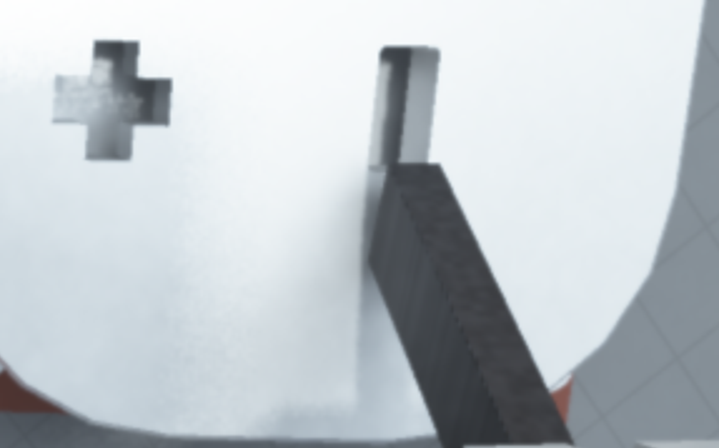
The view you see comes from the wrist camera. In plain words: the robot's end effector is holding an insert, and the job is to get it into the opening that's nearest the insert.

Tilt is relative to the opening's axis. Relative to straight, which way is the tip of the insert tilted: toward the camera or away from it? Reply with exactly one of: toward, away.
toward
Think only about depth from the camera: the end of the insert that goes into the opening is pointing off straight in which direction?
Toward the camera
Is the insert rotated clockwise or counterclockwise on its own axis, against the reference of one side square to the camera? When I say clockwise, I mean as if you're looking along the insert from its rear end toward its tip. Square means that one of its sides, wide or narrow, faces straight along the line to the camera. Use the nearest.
Clockwise
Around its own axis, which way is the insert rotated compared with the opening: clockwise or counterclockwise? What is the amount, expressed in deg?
3.1° counterclockwise
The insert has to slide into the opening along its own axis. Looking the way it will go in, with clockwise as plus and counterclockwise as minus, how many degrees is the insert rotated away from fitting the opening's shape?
-3.1°
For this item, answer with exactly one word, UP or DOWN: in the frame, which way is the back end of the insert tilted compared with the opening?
DOWN
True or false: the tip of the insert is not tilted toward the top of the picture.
False
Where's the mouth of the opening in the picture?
(403, 109)
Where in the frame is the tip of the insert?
(403, 213)
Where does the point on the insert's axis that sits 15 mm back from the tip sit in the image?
(458, 338)
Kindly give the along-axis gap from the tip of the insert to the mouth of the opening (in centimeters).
0.36
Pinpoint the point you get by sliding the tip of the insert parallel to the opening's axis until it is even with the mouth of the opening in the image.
(388, 208)
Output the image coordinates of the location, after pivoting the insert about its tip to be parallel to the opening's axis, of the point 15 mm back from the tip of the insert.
(473, 237)
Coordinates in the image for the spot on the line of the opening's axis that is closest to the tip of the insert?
(419, 112)
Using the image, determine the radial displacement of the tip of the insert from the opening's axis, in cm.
0.70
